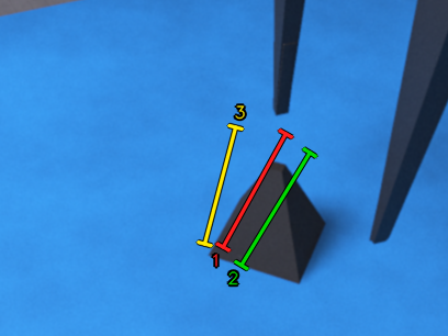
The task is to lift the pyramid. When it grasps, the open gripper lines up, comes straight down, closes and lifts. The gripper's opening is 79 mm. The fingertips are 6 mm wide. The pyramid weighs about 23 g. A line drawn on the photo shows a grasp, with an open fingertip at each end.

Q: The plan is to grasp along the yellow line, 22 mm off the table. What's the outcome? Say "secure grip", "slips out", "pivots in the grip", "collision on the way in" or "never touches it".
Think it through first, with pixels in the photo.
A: Open fingertips: [204, 243] and [235, 127]
Way in: clear.
Between the pads: nothing. They close 8 mm to the side of it.
Answer: never touches it
